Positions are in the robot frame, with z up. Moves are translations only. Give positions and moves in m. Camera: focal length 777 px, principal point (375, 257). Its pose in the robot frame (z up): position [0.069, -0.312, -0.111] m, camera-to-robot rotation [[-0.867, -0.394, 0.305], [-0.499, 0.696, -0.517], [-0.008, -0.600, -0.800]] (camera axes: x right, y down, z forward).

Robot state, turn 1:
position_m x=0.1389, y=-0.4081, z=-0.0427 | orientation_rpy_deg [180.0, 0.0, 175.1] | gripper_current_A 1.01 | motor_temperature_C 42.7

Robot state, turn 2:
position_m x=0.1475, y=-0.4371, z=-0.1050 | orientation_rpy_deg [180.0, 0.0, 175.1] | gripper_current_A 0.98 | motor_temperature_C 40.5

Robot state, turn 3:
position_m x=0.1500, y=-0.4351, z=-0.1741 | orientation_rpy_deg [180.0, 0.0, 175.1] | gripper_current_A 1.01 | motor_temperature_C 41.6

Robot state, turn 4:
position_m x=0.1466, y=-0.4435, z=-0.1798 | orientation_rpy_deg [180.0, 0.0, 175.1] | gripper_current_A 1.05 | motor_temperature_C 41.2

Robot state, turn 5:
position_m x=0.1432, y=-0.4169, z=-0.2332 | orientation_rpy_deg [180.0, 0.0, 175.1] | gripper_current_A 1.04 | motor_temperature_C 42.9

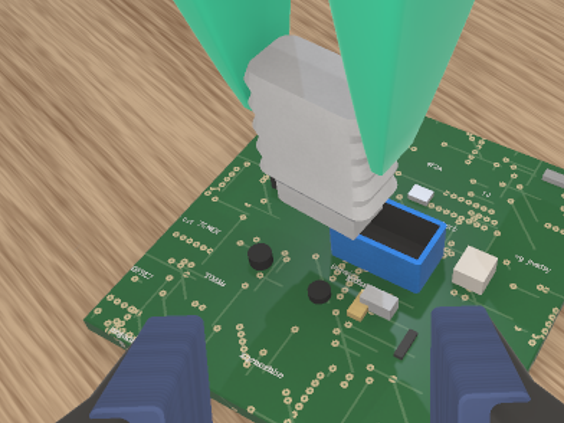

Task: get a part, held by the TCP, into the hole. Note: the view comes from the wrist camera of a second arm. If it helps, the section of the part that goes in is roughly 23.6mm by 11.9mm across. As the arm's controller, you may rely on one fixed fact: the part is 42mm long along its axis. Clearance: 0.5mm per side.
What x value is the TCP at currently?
0.1432
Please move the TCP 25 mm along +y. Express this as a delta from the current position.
x=0.0000, y=0.0250, z=0.0000
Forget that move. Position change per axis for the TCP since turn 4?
x=-0.0034, y=0.0266, z=-0.0534
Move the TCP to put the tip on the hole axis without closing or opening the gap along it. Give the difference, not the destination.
x=-0.0114, y=-0.0090, z=0.0000
